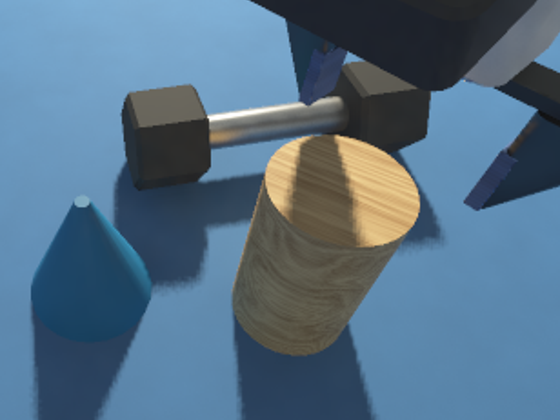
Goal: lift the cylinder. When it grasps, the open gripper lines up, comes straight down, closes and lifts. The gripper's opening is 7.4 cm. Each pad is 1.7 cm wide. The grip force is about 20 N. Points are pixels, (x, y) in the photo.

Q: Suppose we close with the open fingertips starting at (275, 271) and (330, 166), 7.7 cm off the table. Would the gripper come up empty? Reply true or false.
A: false
